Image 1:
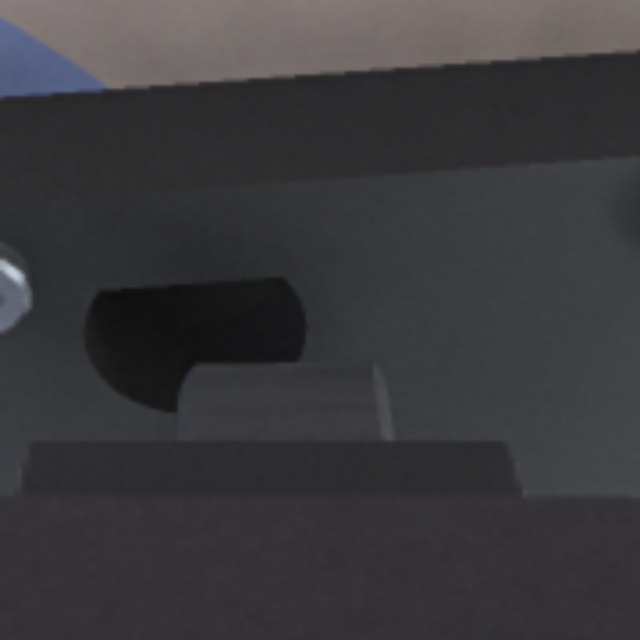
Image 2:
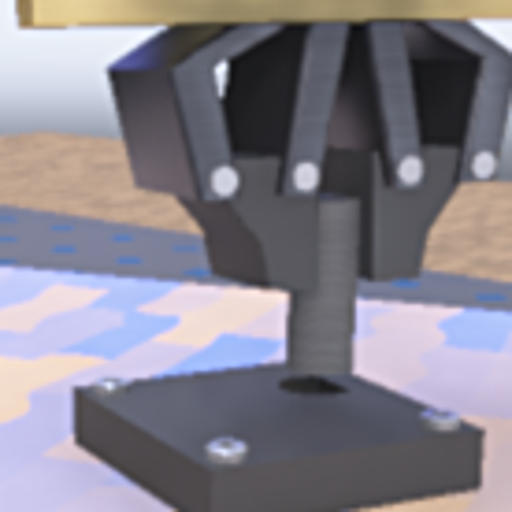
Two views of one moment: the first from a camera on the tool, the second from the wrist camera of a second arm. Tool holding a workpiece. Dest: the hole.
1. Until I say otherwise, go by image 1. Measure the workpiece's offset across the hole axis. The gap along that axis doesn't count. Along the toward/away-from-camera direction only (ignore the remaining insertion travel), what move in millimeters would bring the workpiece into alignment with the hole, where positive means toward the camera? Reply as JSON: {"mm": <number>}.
{"mm": 2.2}
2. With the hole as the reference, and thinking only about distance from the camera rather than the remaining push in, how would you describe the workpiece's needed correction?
Closer to the camera
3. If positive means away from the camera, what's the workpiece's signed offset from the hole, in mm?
+2.2 mm
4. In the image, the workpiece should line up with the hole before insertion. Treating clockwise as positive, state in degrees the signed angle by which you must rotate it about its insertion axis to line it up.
-3°
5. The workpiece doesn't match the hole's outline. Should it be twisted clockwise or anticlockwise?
anticlockwise
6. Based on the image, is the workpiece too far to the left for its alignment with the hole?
No
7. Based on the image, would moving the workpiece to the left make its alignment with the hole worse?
No
